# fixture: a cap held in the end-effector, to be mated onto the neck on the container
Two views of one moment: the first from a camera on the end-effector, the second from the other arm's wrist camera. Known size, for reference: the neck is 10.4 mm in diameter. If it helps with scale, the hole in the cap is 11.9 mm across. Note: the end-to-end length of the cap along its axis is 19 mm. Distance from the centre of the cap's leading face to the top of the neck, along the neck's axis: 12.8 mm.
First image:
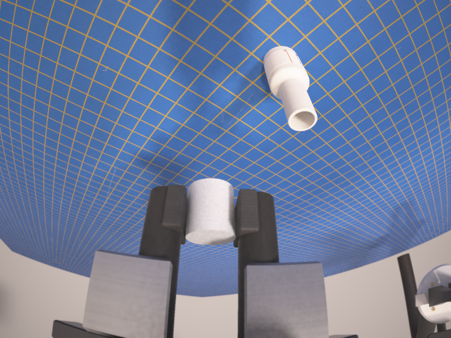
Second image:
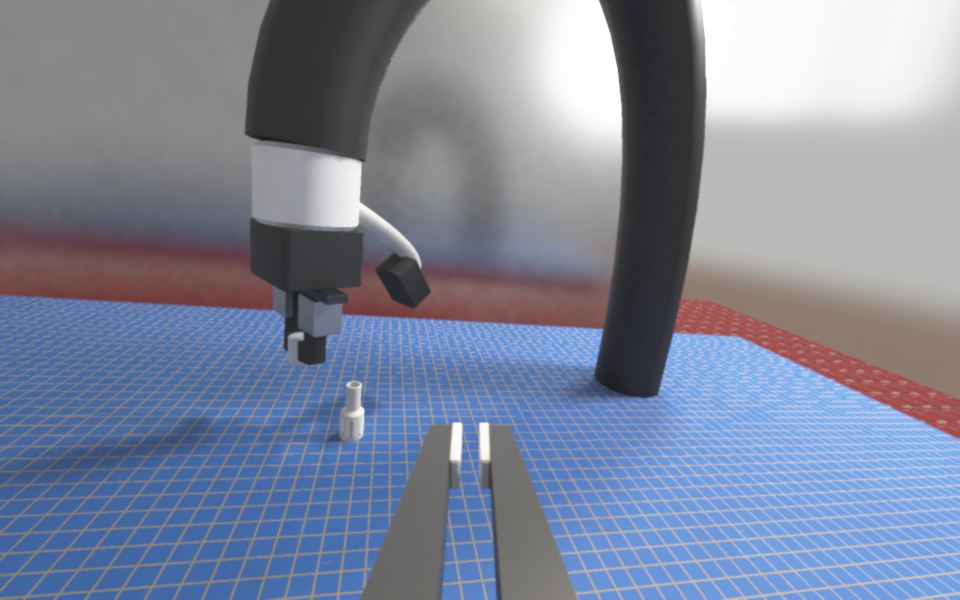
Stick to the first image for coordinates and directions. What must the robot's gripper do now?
Move the cap 35.0 mm right and 17.4 mm toward the camera. Then guide it straight on.
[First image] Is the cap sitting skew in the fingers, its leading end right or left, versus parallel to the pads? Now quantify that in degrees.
left, 2.9°
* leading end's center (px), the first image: (210,189)
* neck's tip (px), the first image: (302,120)
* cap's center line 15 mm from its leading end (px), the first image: (210,228)
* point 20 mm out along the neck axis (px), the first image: (317,168)
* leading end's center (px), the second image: (301,360)
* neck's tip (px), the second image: (353,384)
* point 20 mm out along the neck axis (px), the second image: (355,359)
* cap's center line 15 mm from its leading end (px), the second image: (301,341)
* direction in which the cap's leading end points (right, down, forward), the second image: [-0.13, 0.95, 0.29]
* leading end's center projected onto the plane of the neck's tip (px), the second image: (300,377)
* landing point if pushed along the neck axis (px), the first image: (211,162)
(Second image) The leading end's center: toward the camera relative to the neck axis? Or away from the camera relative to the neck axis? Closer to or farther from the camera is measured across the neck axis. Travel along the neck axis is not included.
away
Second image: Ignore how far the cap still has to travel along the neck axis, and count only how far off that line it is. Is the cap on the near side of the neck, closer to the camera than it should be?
No
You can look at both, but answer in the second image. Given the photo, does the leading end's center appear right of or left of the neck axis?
left
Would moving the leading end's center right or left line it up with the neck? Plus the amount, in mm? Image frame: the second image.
right, 36.3 mm
